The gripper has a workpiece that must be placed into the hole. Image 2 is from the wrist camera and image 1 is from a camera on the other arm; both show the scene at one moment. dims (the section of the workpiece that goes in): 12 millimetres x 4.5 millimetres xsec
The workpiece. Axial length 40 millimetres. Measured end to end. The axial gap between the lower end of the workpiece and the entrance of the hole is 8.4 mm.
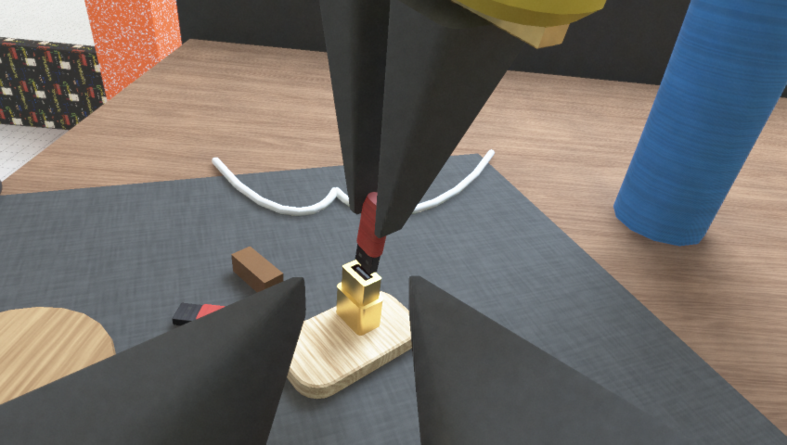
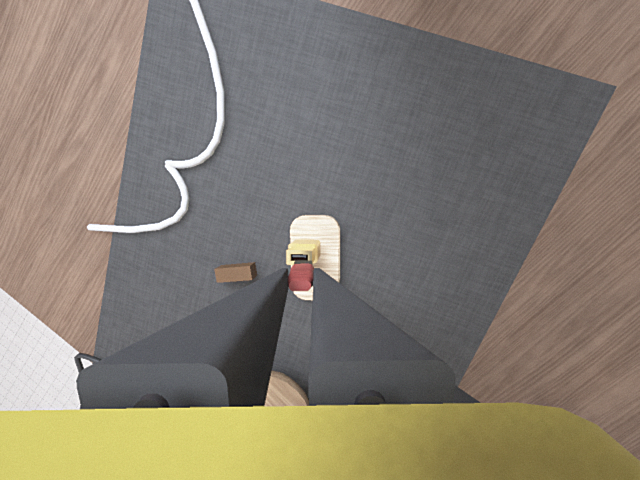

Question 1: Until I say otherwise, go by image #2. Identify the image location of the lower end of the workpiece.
(303, 263)

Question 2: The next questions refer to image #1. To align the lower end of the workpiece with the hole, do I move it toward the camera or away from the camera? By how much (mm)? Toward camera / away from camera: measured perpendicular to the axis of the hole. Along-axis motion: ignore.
Away, 5 mm

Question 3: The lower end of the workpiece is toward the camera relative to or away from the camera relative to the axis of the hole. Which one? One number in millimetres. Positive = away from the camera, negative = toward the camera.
-5

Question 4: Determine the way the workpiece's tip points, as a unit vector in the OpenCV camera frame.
[-0.17, 0.74, 0.65]

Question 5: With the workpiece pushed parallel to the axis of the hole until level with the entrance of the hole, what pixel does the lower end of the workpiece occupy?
(364, 278)

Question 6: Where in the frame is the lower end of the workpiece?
(365, 265)

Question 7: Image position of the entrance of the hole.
(361, 272)

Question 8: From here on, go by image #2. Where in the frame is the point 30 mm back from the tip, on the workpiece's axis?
(301, 279)

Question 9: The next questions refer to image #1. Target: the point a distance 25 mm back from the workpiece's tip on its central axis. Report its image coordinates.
(373, 226)

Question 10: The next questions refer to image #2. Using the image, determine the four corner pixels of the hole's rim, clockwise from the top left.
(290, 253), (307, 254), (308, 261), (290, 260)

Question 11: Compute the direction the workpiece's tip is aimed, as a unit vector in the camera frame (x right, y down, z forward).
[-0.01, -0.20, 0.98]

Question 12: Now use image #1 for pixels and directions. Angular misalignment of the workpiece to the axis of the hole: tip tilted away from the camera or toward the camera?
Away

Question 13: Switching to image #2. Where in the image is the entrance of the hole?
(299, 257)

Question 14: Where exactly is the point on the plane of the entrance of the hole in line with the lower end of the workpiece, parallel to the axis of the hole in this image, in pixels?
(305, 260)

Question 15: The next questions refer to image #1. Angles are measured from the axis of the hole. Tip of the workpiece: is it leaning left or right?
Left.

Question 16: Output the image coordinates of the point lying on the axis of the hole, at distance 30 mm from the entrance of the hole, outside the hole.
(365, 221)

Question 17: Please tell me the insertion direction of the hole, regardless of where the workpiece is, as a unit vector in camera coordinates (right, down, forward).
[-0.10, 0.83, 0.56]

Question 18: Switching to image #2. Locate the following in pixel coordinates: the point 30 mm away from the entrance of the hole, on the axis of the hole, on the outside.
(288, 270)

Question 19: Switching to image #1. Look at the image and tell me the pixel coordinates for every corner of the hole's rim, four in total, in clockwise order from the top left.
(349, 267), (358, 263), (373, 277), (365, 281)
